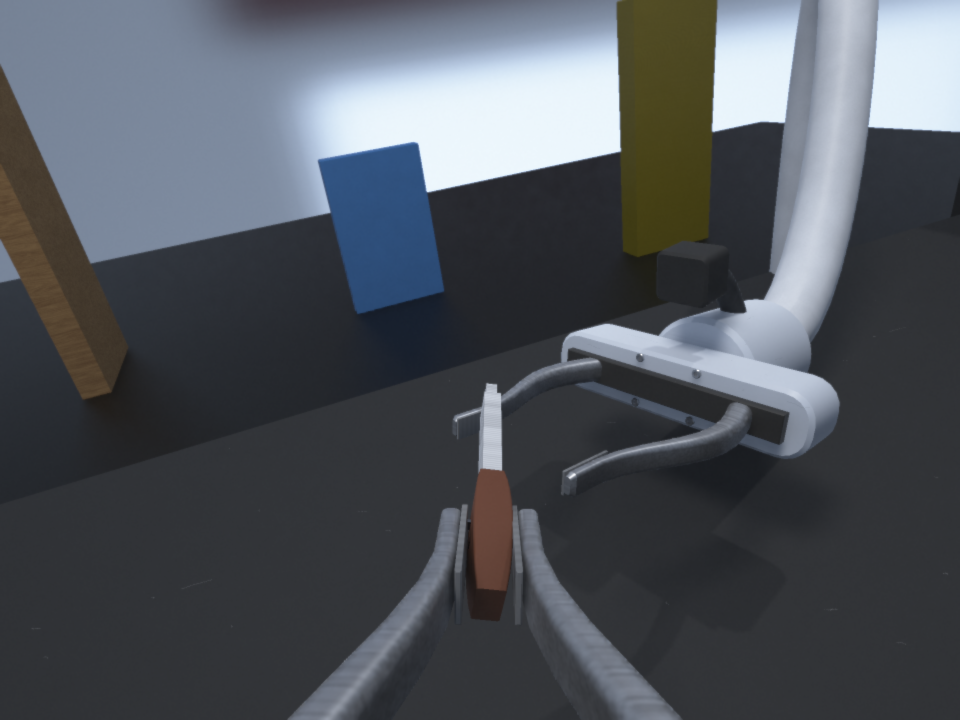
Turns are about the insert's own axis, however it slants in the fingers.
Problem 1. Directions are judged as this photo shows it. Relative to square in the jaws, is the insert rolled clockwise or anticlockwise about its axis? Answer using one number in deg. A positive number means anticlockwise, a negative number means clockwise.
-8
